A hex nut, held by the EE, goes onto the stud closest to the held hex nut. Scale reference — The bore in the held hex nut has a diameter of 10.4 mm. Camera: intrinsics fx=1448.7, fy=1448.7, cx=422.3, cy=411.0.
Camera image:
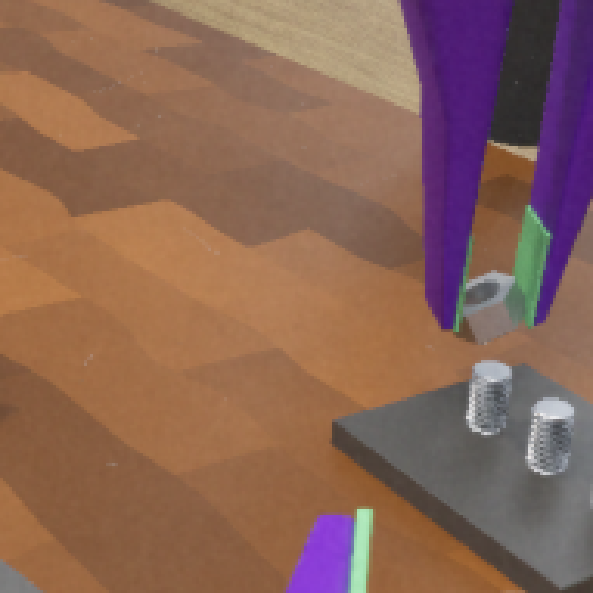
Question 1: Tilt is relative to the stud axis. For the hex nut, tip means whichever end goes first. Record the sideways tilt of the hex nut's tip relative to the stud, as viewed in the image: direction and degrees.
Right, 26°

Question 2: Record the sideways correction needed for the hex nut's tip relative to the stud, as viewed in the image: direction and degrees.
Left, 26°

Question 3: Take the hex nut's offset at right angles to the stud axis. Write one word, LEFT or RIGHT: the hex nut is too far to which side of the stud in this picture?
LEFT

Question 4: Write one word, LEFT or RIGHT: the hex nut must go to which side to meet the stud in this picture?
RIGHT

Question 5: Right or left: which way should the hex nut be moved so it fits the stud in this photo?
right

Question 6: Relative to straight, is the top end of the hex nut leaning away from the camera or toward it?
It leans 6 degrees toward the camera.
